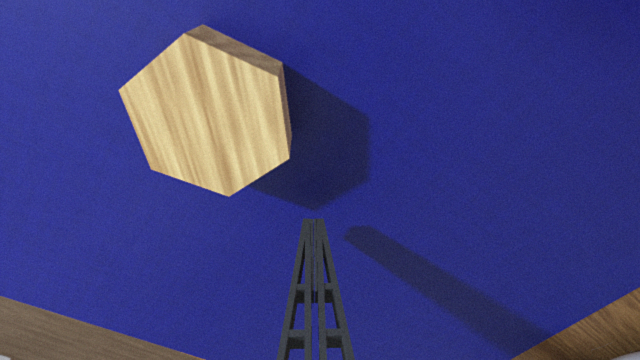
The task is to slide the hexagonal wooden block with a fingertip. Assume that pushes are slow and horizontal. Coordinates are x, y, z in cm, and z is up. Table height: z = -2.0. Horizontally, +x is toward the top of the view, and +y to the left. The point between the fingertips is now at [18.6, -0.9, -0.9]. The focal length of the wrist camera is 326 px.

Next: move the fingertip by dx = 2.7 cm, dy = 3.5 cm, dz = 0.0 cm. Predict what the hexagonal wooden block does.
It slides, and turns clockwise by about 20° (seen from above).

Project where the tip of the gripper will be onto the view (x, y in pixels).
[213, 169]

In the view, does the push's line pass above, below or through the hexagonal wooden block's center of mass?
Below it

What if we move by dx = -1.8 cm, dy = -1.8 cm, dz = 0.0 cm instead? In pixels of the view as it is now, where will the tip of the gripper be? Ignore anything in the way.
[355, 256]
